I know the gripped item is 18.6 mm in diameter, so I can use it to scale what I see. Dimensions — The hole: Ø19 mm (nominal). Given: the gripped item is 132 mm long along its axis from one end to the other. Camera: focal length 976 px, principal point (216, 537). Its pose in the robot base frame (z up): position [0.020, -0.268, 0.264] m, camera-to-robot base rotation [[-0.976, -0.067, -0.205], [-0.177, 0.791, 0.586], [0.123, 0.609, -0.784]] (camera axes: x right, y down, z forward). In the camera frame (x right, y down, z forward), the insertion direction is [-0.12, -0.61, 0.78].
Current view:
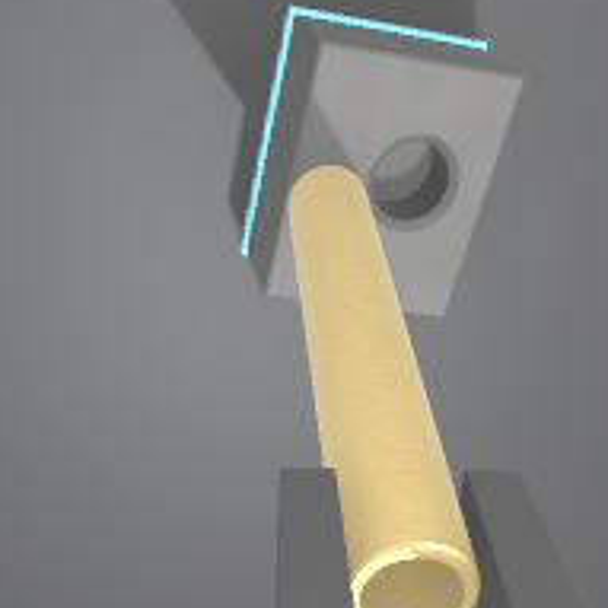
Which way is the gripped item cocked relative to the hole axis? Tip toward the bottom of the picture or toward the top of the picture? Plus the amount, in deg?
3.4 deg up

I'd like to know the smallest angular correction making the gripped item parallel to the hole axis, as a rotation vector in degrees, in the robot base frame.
[5, -6, 0]

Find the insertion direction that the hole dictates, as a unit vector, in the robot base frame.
[0.00, 0.00, -1.00]

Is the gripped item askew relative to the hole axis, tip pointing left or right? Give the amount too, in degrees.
7.0 deg right

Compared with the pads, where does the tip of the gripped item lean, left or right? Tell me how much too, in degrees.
1.0 deg left

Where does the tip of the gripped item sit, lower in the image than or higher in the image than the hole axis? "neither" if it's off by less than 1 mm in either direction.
lower

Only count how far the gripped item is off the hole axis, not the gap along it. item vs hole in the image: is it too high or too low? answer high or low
low

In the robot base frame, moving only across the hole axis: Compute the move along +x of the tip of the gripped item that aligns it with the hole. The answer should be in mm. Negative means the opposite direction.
-20.7
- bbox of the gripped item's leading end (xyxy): [288, 165, 366, 241]
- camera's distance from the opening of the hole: 25.3 cm
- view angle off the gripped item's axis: 23.1 deg
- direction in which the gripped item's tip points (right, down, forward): [0.00, -0.66, 0.75]
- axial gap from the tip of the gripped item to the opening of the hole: 3.6 mm
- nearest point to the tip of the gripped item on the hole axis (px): (417, 189)
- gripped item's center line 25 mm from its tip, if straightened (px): (352, 244)
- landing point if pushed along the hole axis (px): (324, 199)
